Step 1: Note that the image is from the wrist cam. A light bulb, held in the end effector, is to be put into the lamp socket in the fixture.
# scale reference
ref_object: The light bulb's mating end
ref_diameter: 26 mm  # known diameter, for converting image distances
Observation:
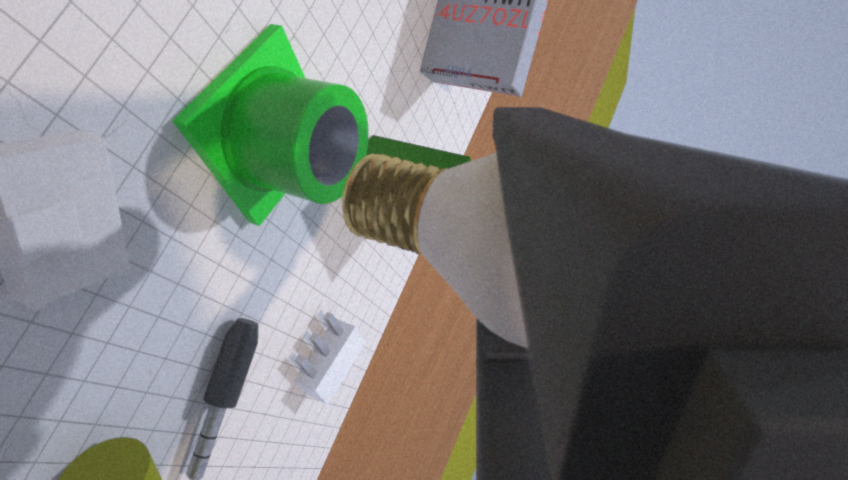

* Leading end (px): (366, 194)
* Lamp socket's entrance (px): (335, 146)
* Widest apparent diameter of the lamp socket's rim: 81 px
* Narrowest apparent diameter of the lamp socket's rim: 48 px
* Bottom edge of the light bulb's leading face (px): (357, 232)
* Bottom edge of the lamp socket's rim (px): (325, 185)
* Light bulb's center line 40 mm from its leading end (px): (487, 226)
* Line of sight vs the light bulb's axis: 56 degrees
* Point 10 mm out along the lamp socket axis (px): (360, 152)
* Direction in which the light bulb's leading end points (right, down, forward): [-0.86, -0.25, 0.44]
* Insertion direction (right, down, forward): [-0.87, -0.27, 0.41]
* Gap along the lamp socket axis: 21.5 mm
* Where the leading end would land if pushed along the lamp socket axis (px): (311, 179)

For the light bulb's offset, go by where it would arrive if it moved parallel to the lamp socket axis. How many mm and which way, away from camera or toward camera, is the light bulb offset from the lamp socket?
8.4 mm toward the camera.

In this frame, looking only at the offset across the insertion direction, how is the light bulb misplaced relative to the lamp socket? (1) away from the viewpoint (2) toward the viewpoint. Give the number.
2

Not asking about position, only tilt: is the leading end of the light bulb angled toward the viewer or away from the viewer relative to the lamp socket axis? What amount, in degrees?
Away, 2 degrees
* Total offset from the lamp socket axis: 14.9 mm
